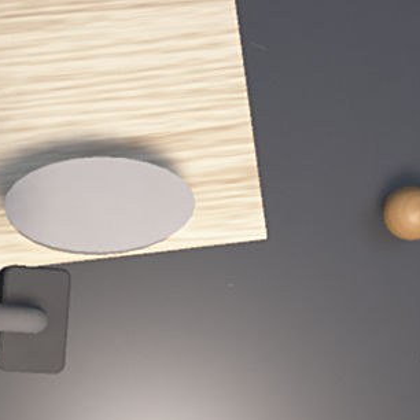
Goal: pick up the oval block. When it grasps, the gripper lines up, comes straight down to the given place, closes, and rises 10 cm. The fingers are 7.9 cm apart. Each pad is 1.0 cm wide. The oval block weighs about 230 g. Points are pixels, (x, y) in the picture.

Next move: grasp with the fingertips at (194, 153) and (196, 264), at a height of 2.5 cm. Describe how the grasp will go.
A finger catches its edge, and pushes it aside.
